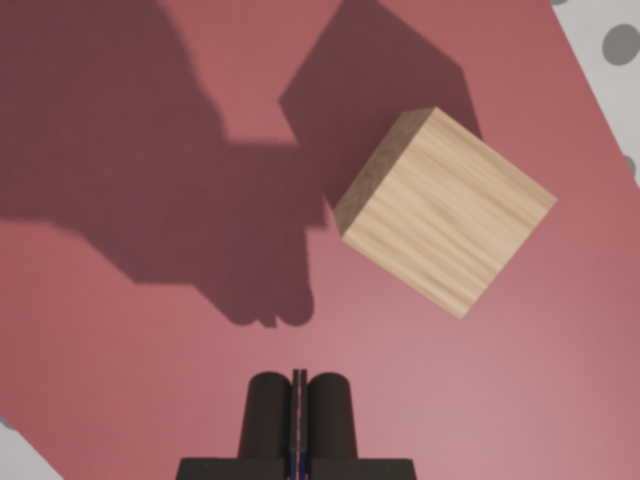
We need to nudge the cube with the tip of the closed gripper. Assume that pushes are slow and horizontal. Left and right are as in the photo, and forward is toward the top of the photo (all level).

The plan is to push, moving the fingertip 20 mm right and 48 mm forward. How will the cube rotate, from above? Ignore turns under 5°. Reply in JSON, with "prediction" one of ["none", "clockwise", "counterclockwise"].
{"prediction": "clockwise"}
